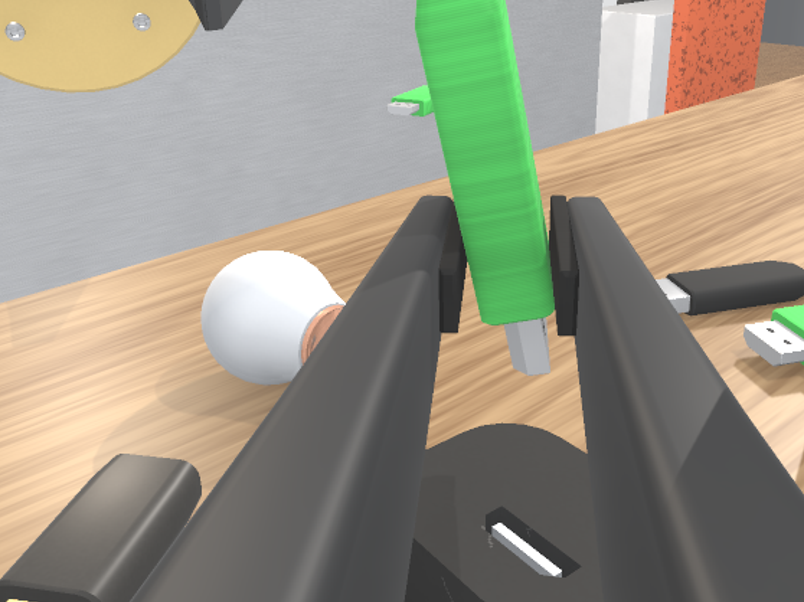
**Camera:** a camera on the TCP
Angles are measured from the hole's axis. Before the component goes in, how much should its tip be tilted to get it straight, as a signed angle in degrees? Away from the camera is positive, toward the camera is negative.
-3°
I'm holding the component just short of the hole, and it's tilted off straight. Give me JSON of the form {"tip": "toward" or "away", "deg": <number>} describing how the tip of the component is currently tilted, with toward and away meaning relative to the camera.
{"tip": "away", "deg": 3}
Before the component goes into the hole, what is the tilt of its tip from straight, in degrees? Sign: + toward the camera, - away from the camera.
-3°
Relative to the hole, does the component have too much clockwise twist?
Yes.
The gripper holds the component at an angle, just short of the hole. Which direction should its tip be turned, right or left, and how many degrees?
Left, 11 degrees
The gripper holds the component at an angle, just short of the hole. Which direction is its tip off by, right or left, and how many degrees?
Right, 11 degrees
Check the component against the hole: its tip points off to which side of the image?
Right
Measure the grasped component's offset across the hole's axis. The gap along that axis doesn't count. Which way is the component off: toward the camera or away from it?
Away from the camera, 11 mm.
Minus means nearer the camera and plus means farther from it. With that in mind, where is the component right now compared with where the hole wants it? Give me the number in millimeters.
+11 mm
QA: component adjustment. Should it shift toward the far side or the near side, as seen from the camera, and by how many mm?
Near side, 11 mm
